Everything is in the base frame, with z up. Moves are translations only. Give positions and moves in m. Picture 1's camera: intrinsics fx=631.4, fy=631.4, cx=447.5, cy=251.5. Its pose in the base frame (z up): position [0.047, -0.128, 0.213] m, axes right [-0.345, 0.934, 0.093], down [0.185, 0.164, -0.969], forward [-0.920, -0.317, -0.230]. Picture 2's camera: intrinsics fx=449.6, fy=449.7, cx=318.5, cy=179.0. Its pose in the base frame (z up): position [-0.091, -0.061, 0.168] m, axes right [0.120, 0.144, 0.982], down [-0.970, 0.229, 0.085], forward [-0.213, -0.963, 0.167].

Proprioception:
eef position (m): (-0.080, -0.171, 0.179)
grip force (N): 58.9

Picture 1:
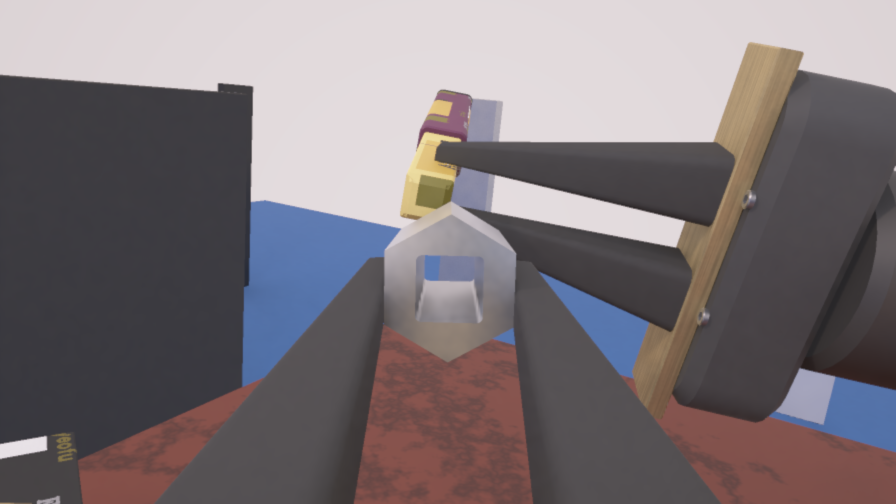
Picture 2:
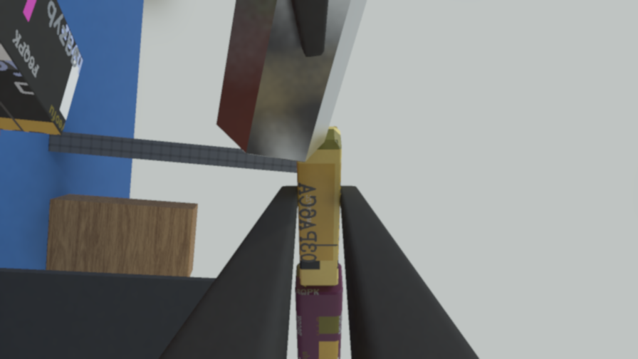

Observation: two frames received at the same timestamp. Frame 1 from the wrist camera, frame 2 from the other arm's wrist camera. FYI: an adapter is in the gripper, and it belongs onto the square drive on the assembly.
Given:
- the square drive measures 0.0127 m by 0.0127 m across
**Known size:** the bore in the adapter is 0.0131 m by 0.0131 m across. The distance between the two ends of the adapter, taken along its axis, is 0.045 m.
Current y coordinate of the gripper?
-0.171
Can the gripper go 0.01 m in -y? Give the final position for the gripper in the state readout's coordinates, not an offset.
(-0.080, -0.181, 0.179)
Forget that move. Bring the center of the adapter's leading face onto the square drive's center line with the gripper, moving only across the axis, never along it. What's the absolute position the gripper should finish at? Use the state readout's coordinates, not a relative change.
(-0.076, -0.178, 0.192)
